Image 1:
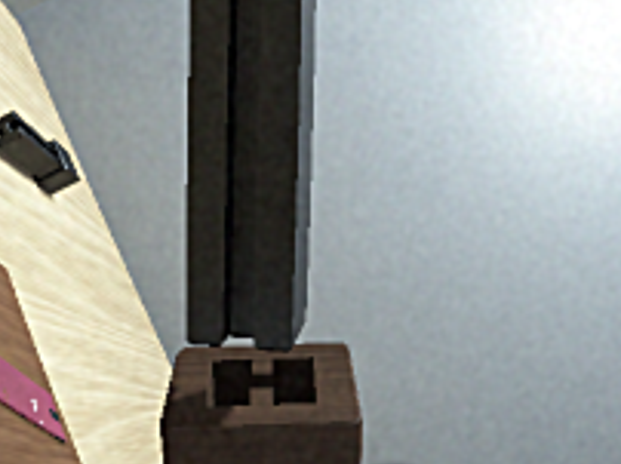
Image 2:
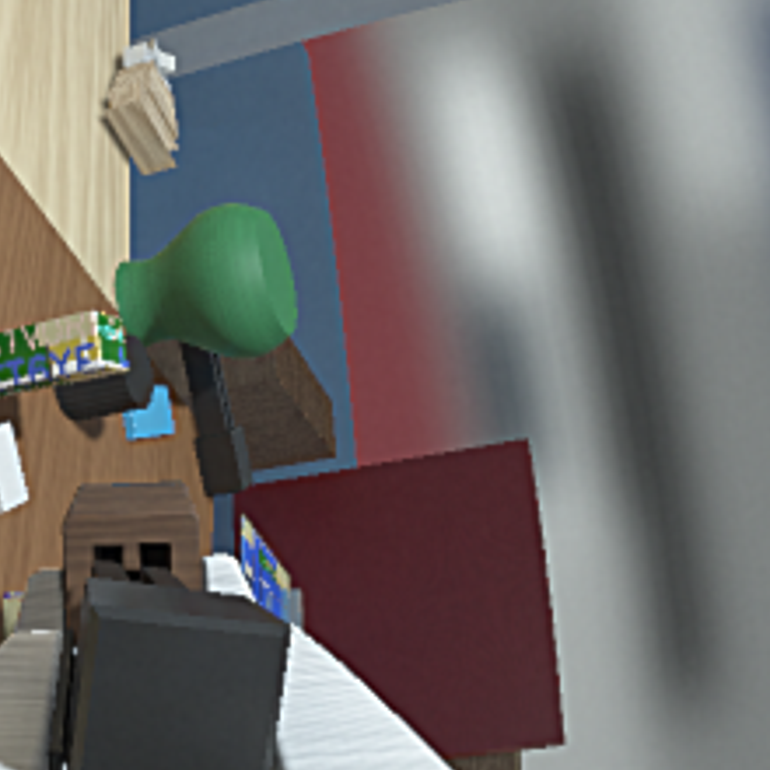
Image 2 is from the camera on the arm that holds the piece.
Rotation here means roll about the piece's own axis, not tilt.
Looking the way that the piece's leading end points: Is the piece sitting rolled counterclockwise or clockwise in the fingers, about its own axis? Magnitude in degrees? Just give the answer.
Clockwise, 9°
